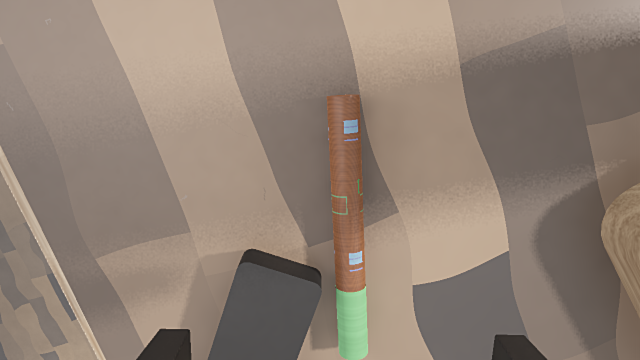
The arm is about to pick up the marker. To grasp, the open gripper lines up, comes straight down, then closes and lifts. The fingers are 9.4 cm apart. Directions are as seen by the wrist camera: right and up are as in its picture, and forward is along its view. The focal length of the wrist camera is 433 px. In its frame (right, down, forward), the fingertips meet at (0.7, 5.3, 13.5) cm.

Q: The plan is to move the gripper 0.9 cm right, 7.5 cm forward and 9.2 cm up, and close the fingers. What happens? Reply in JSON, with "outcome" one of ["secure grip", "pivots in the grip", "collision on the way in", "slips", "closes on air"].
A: {"outcome": "secure grip"}

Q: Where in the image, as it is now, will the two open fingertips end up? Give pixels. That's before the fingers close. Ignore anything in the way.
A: (256, 96) and (450, 101)

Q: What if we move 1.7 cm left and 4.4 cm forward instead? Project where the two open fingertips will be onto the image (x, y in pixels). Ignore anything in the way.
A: (182, 306) and (409, 310)

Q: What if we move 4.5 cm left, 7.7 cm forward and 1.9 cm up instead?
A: (145, 247) and (338, 251)

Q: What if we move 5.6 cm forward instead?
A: (229, 298) and (441, 302)

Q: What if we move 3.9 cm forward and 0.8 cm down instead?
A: (219, 331) and (454, 335)
